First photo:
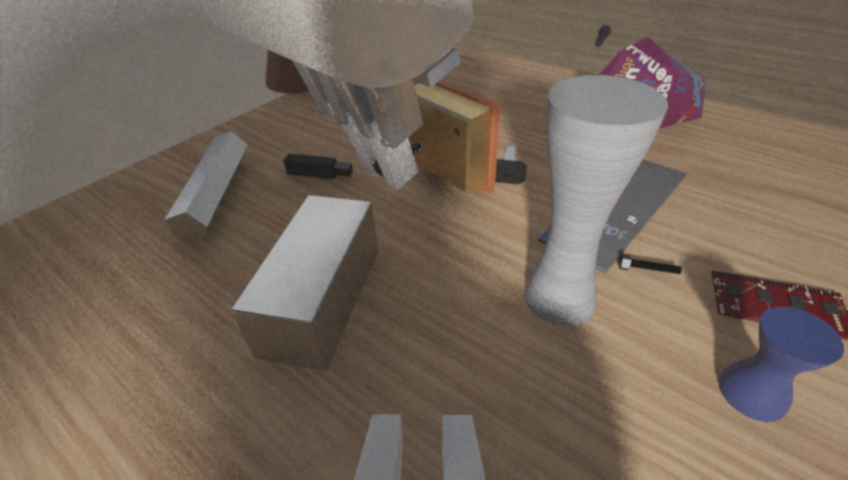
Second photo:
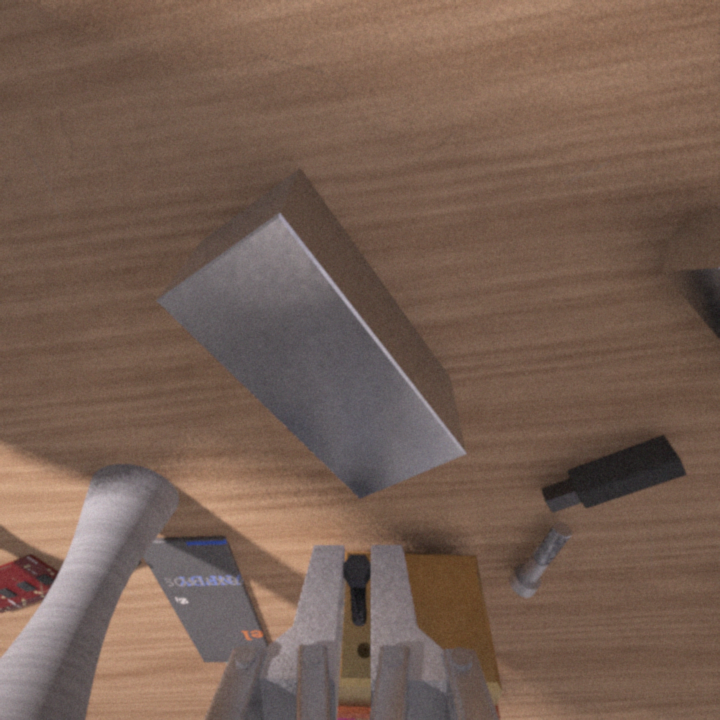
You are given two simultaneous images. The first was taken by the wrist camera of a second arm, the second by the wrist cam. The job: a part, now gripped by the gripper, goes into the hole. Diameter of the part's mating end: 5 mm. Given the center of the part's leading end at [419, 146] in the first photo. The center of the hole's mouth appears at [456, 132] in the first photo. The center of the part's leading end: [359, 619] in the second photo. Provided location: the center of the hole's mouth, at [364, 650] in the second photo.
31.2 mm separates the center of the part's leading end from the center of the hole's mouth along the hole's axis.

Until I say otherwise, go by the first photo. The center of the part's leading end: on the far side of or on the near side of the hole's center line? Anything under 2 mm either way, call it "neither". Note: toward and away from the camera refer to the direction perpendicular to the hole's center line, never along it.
near side
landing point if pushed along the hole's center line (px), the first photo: [459, 126]
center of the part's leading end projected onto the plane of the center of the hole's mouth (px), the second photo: [357, 663]
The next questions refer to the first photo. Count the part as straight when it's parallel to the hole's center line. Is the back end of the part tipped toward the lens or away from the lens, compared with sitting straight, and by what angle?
Toward the lens, 1.8°
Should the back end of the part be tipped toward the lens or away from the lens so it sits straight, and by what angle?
Away from the lens, 1.8°
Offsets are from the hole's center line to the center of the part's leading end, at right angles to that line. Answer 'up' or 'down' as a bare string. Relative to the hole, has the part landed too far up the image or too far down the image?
up
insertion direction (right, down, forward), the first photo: [0.74, -0.47, 0.48]
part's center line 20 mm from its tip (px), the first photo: [392, 161]
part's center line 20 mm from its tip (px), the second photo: [357, 585]
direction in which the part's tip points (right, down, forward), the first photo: [0.71, -0.49, 0.50]
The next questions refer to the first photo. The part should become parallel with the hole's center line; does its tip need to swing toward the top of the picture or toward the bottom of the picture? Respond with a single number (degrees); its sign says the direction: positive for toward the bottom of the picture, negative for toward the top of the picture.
1.2
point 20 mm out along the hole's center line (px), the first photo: [431, 144]
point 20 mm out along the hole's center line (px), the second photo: [366, 622]
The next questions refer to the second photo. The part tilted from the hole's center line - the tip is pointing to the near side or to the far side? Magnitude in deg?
far side, 0.2°
